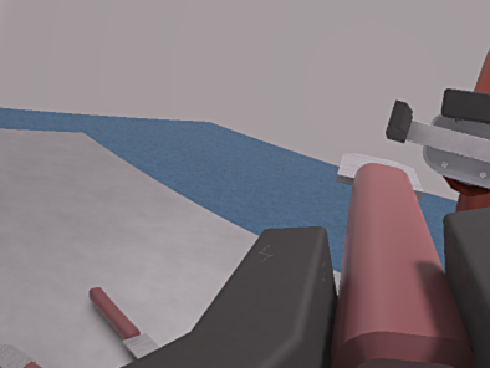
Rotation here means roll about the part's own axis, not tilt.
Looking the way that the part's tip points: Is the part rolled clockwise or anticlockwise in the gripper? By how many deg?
clockwise, 18°
